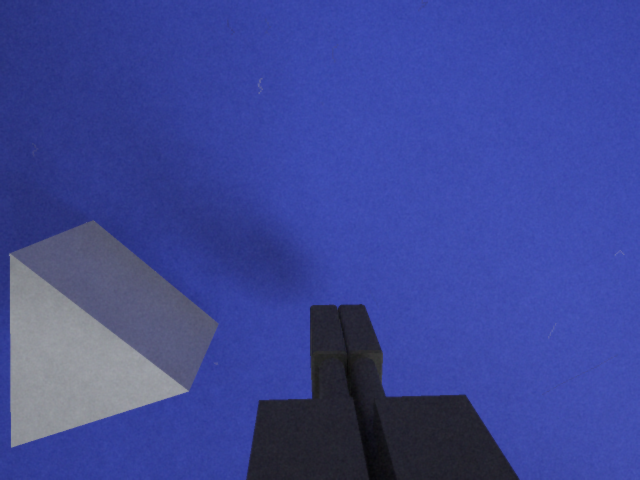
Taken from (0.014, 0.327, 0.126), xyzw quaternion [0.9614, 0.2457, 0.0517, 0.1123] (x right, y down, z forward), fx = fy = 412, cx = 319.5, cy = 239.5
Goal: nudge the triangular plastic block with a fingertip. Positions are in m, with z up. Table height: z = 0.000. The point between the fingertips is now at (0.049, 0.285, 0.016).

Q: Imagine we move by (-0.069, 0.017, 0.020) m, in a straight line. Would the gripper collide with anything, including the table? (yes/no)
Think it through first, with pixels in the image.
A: Path of the gripper's tip: (337, 328) to (100, 164)
Height above the table: 0.016 m to 0.035 m
Nothing is in the way.
Answer: no

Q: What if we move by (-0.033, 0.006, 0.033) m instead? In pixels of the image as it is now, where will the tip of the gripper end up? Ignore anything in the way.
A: (221, 307)

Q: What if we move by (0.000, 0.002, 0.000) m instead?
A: (341, 322)
